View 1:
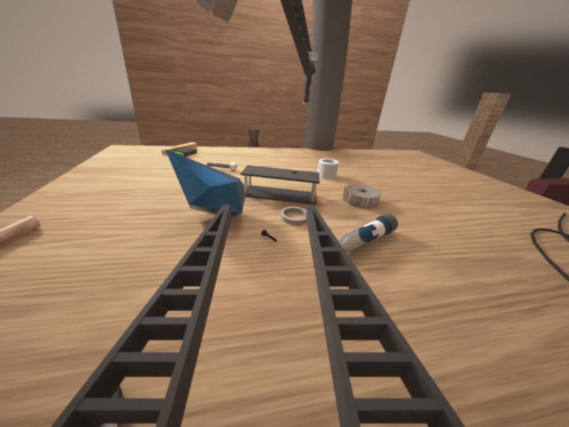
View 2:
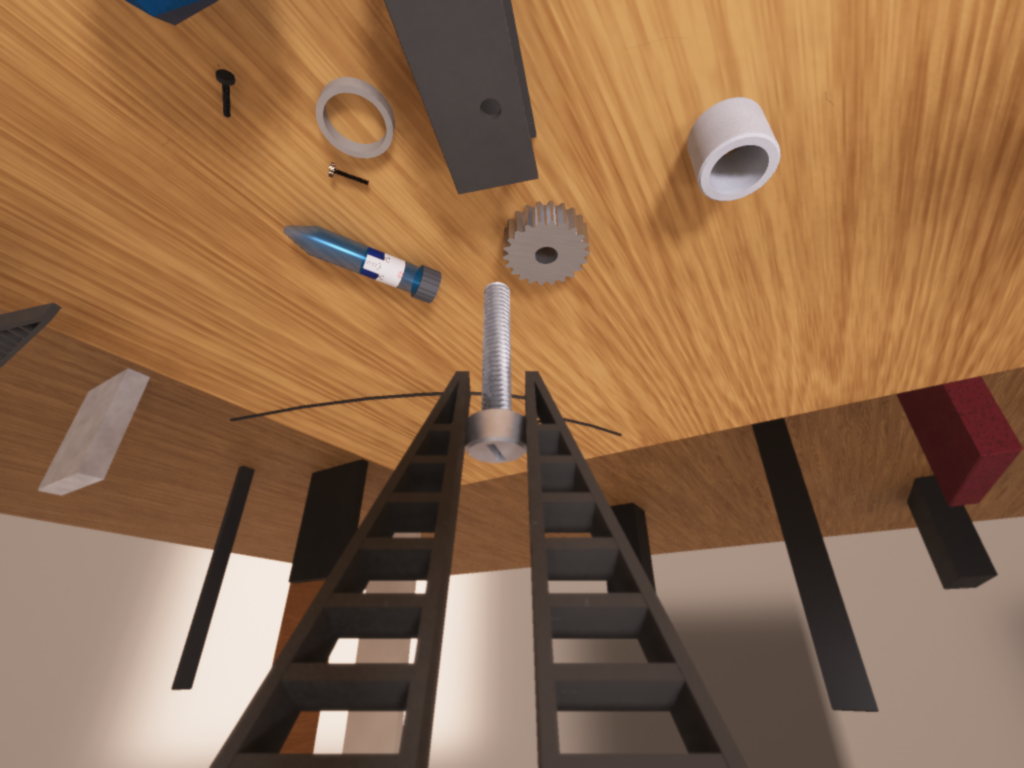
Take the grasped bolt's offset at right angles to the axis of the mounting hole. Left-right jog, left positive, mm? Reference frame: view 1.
5 mm

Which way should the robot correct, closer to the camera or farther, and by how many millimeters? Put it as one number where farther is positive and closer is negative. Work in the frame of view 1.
-3 mm
